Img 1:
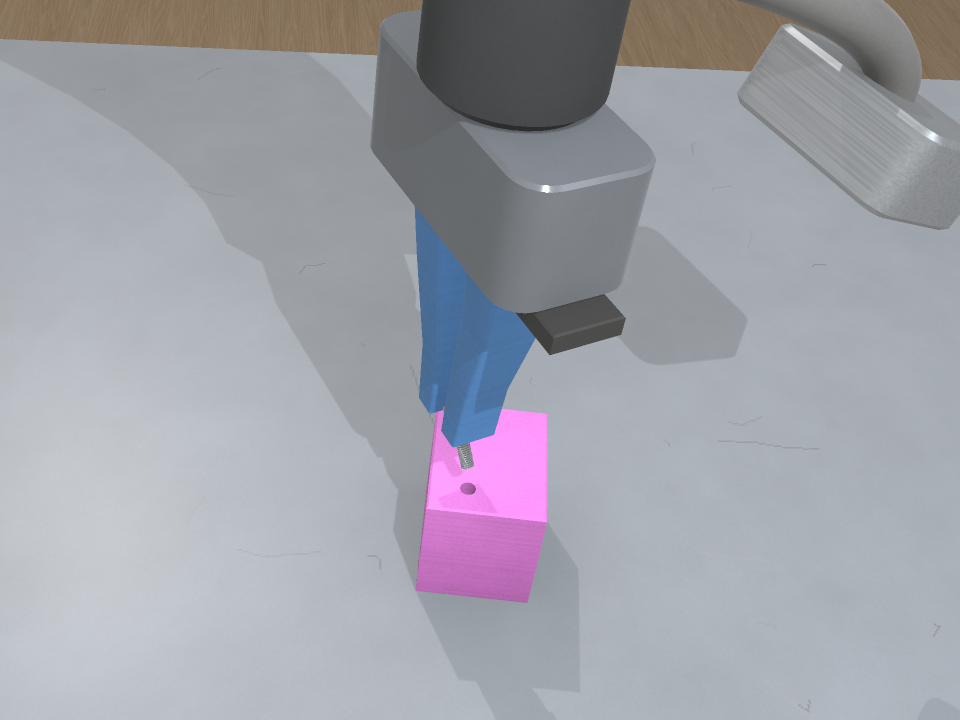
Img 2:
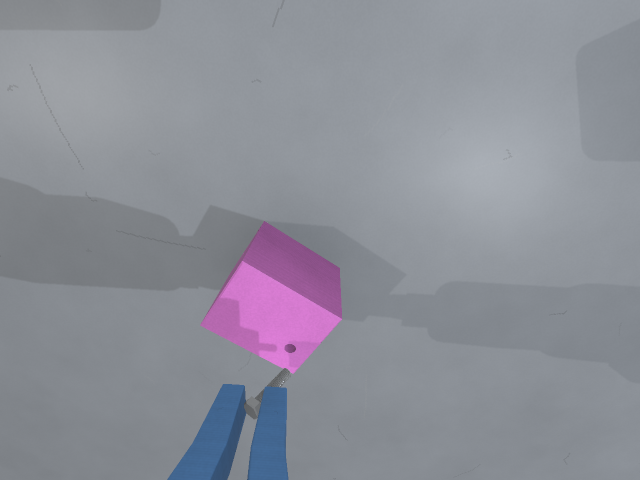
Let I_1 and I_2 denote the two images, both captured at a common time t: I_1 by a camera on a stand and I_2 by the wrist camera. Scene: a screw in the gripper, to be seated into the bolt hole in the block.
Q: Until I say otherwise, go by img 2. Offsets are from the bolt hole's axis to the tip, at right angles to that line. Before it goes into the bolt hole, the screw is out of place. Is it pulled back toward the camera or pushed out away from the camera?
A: Pushed out

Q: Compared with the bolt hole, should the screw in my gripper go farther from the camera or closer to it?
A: It should go closer to the camera.

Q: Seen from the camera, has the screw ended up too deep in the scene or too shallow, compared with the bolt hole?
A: Too deep

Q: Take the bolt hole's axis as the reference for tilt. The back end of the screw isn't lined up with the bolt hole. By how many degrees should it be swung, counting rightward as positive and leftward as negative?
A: +31°

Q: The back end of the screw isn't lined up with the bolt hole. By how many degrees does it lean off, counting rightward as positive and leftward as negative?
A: -31°

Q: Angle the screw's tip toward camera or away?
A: away

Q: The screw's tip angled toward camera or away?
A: toward

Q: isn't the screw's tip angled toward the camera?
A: yes
